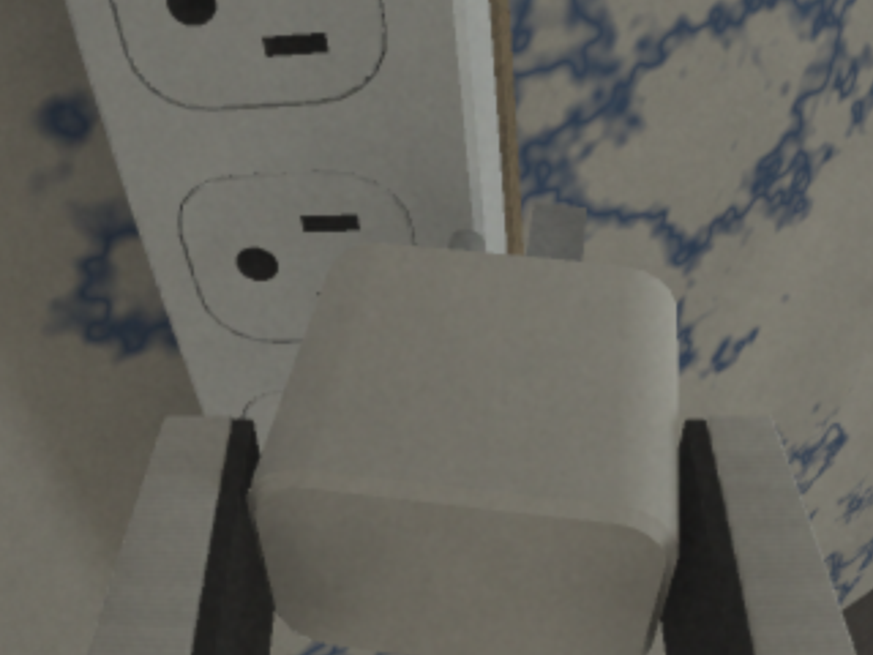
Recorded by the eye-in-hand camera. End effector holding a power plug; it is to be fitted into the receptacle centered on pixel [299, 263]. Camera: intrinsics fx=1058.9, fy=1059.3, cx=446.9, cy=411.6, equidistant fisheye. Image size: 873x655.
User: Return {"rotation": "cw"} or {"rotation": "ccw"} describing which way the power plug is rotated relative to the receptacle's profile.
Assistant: {"rotation": "cw"}
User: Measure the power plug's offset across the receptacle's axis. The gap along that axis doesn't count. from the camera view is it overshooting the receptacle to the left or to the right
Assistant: to the right
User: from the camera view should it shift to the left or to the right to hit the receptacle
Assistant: to the left
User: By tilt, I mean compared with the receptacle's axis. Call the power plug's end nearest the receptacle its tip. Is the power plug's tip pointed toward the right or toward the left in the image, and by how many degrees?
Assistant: Toward the right, 4°
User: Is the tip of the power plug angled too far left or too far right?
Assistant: Too far right
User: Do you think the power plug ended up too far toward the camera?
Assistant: Yes
